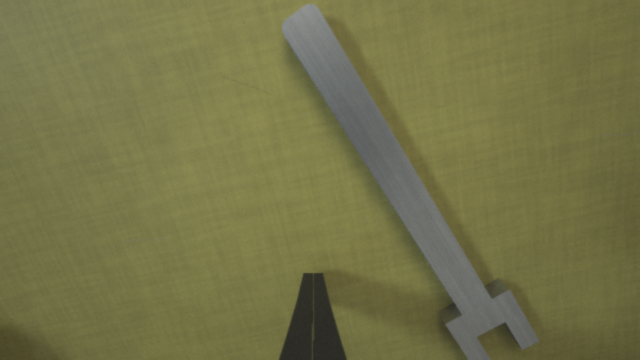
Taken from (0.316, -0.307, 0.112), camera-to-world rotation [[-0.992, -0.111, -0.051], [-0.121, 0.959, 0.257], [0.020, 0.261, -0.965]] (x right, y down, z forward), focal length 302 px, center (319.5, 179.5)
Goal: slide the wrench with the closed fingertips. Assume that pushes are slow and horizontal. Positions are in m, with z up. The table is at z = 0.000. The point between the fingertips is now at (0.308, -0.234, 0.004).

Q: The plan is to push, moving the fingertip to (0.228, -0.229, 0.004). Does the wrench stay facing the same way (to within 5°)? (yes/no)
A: no

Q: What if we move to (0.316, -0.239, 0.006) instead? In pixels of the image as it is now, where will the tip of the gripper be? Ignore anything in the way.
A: (295, 276)
